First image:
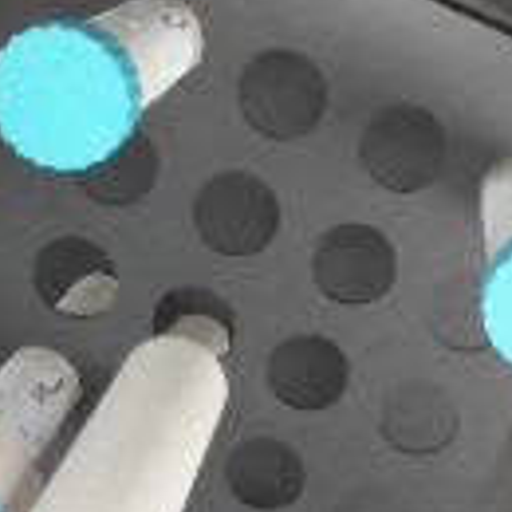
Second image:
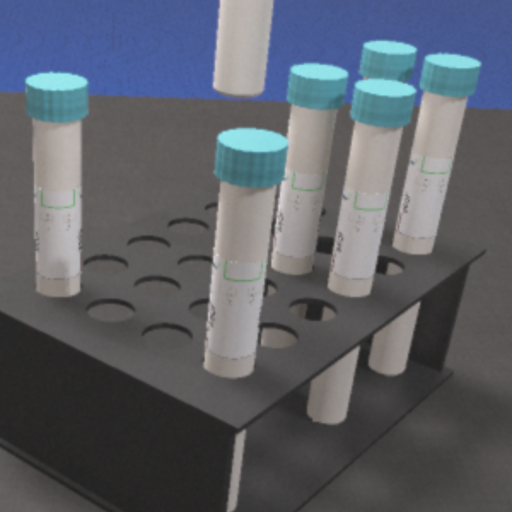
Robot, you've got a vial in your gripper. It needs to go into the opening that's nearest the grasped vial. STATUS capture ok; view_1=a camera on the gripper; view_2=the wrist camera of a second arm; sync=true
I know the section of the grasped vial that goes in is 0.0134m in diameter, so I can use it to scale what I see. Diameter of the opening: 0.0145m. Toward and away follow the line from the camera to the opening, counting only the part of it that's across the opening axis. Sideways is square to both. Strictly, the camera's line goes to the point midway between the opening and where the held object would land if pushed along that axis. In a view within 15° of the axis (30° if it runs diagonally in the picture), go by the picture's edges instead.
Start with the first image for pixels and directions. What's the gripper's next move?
Move the vial 3.8 mm to the left and 6.2 mm toward the viewer. Then push it straight in.

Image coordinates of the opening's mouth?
(236, 214)

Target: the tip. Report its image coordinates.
(175, 383)

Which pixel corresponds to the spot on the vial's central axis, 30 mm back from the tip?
(126, 479)

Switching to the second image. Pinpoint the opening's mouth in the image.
(213, 309)

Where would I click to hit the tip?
(238, 91)

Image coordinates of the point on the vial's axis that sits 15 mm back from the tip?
(243, 32)

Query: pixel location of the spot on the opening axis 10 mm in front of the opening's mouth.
(215, 279)

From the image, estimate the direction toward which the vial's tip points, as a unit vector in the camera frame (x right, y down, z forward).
[-0.04, 0.83, 0.56]

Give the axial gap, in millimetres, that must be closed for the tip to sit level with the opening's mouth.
62.0 mm

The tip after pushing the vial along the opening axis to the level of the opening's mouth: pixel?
(218, 298)

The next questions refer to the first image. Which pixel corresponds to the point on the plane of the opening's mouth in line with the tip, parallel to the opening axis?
(239, 256)
